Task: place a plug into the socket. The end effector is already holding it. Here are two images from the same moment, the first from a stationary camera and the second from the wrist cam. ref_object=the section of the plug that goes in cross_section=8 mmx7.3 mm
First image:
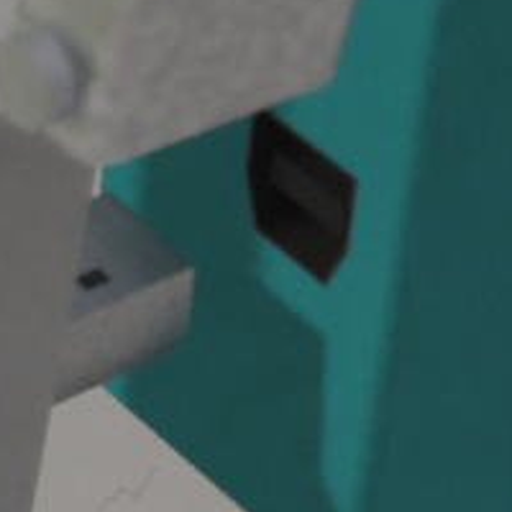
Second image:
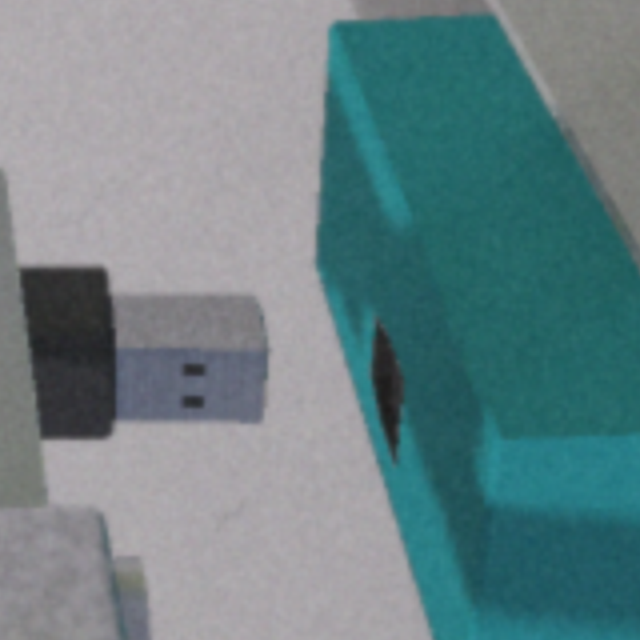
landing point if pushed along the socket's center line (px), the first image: [277, 221]
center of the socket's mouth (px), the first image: [297, 198]
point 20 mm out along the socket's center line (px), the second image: [132, 395]
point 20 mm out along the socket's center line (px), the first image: [22, 314]
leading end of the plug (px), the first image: [150, 275]
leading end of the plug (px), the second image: [260, 352]
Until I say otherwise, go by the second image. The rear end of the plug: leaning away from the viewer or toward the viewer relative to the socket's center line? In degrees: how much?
1° away
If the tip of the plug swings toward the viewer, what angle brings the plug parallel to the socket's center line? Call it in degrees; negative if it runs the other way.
-1
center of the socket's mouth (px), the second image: [386, 385]
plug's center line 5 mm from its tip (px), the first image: [80, 306]
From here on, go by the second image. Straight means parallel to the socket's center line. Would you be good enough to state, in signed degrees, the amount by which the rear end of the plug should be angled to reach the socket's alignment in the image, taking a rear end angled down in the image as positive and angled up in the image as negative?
+2°
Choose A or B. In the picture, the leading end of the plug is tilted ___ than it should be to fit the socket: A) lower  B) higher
A
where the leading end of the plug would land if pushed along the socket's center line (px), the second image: [379, 347]
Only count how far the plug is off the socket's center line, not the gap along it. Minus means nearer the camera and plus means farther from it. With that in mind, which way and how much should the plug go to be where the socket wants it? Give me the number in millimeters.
-0.8 mm
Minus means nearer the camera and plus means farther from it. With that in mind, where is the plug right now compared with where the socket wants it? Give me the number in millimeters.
+0.8 mm
